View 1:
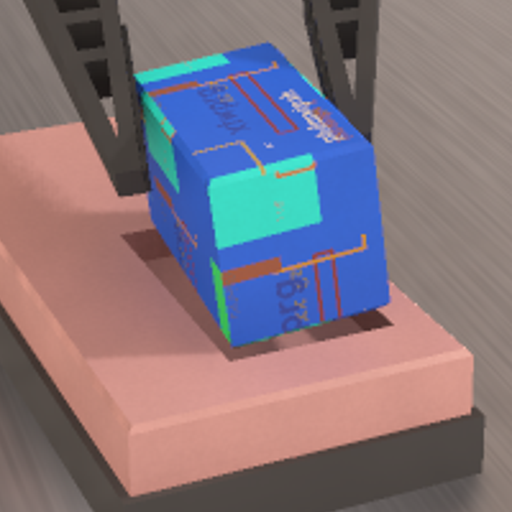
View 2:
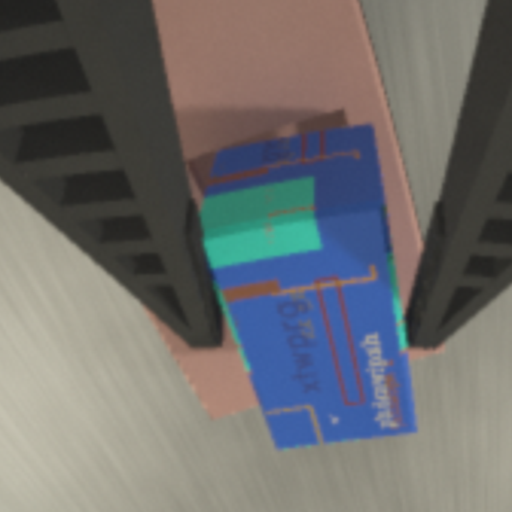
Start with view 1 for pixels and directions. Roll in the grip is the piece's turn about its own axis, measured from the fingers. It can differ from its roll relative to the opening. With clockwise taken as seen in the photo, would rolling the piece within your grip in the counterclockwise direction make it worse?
Yes

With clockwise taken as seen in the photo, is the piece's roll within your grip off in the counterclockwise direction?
Yes

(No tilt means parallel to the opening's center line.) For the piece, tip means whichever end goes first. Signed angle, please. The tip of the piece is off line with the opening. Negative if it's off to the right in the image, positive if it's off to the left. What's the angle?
-6°

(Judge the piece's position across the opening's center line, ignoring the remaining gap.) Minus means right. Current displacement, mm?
-2 mm

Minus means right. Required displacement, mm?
2 mm

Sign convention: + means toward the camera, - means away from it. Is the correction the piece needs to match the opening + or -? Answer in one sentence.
The correction is +.

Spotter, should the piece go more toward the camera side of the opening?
Yes

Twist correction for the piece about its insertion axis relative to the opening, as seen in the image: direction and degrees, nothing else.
counterclockwise 5°

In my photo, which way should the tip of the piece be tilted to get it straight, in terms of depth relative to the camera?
Toward the camera
